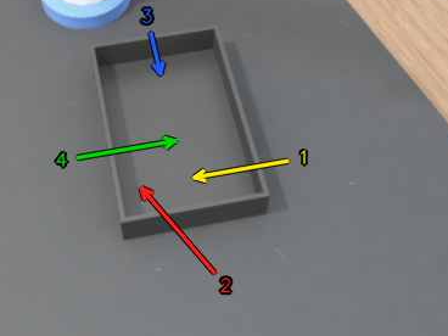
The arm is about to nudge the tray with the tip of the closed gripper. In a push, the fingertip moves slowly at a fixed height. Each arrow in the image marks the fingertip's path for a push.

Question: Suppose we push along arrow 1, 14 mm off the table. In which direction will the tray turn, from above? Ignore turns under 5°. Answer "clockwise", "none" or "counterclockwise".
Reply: clockwise
